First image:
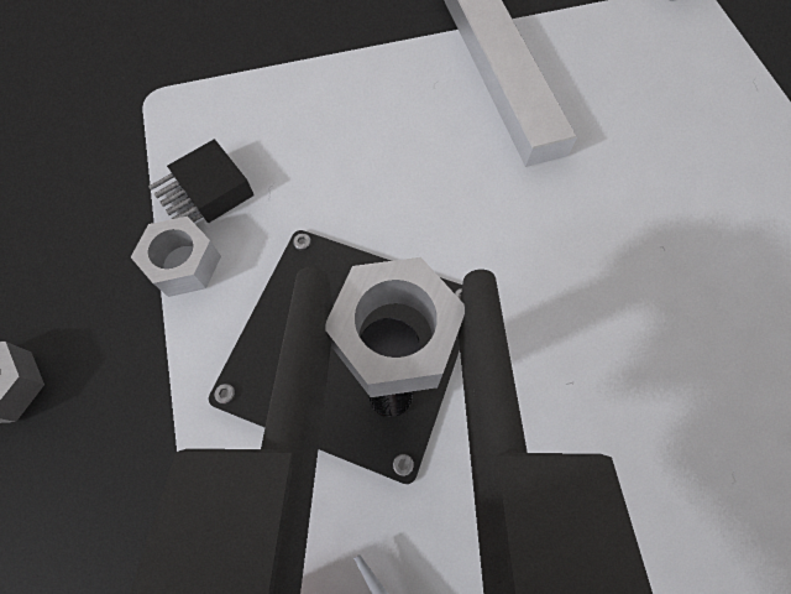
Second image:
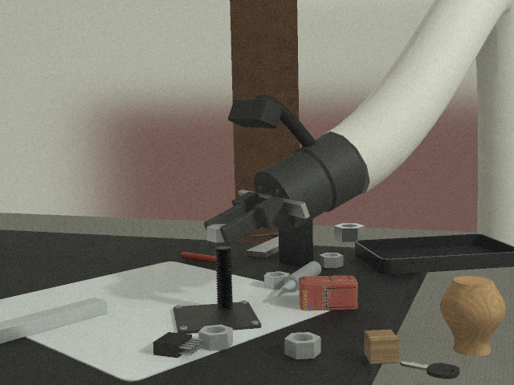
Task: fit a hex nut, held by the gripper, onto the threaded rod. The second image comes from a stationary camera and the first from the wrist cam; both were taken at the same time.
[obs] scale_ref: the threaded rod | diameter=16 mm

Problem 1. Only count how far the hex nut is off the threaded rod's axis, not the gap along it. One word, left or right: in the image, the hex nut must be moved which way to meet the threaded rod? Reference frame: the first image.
left
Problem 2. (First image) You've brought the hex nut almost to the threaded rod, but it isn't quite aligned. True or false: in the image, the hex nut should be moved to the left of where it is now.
True
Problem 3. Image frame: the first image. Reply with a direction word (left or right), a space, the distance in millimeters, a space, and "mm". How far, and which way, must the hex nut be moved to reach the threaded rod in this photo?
left 1.5 mm
